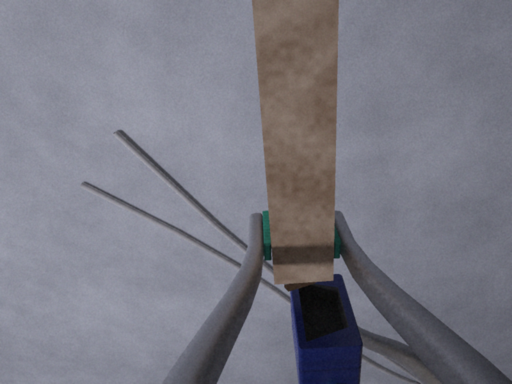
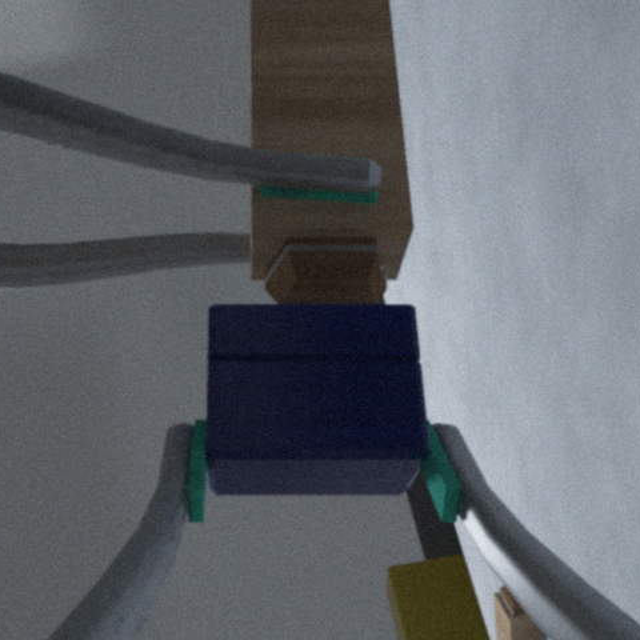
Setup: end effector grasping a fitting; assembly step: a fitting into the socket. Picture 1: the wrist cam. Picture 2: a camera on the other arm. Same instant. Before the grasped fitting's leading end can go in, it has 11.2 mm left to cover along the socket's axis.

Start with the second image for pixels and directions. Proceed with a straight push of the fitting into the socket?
Not yet. Move the fitting 4 mm to the left and 7 mm nearer to the camera. Then guide it straight in.
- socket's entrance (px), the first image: [322, 307]
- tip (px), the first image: [299, 271]
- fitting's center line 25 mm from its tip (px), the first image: [296, 202]
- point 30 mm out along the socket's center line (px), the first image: [322, 228]
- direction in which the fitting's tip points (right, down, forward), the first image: [0.08, 0.87, 0.48]
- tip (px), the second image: [330, 292]
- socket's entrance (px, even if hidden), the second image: [307, 332]
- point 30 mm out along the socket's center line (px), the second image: [301, 179]
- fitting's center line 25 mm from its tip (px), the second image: [323, 174]
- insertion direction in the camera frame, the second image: [0.00, 0.91, -0.41]
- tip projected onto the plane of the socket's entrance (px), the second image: [333, 351]
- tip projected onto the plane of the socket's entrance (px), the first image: [300, 297]
